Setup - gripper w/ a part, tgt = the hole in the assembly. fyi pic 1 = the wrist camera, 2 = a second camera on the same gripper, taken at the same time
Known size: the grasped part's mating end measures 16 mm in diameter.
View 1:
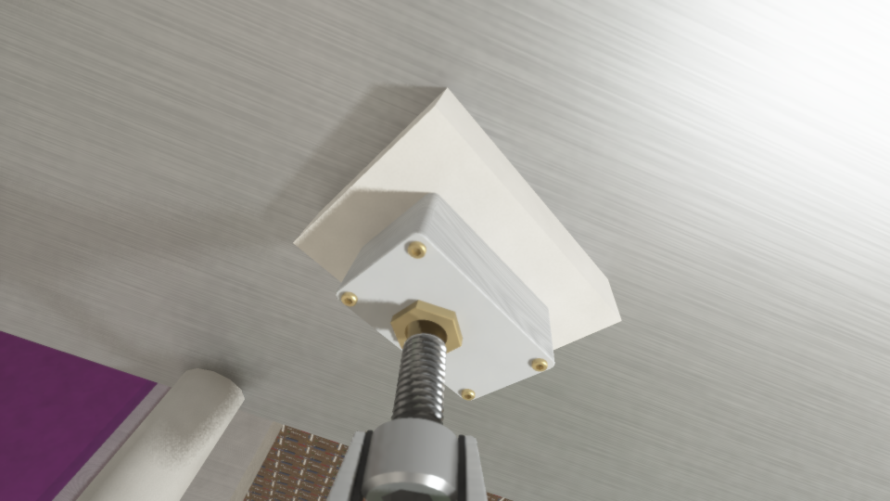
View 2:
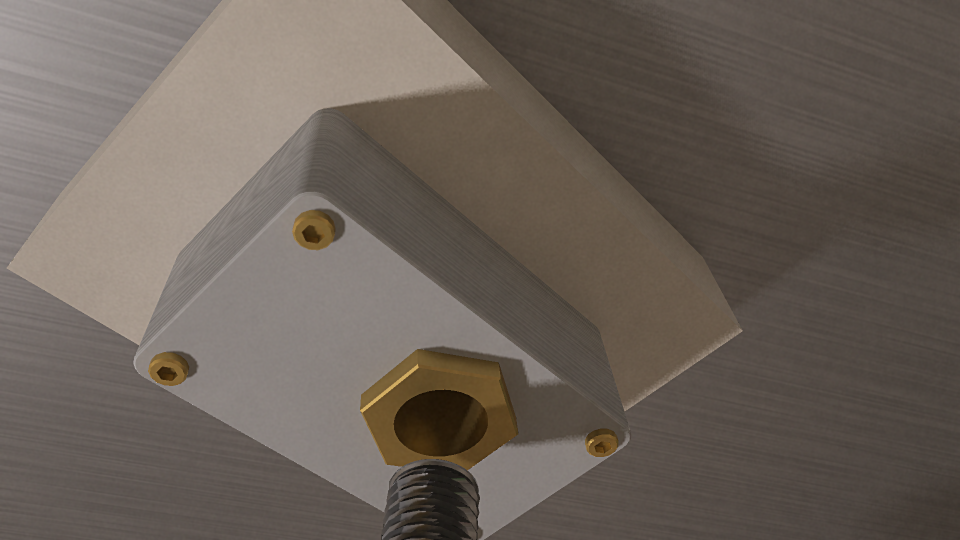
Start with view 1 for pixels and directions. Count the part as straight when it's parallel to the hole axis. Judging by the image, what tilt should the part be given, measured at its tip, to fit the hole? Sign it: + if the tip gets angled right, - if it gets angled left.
6.2°
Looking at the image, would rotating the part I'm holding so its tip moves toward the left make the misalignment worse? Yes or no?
Yes
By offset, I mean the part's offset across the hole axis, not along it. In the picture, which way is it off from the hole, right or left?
right
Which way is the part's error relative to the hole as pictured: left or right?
Right
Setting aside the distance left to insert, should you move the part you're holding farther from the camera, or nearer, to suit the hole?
Farther
